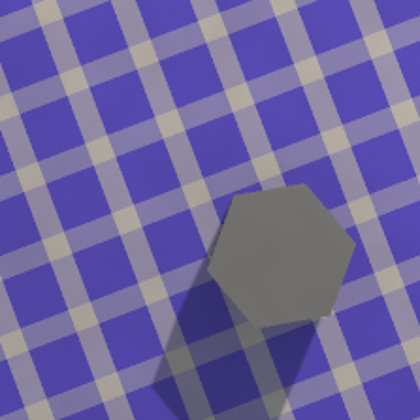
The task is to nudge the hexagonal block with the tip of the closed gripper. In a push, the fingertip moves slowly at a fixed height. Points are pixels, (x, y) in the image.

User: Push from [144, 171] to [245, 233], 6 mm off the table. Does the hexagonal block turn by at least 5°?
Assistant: No
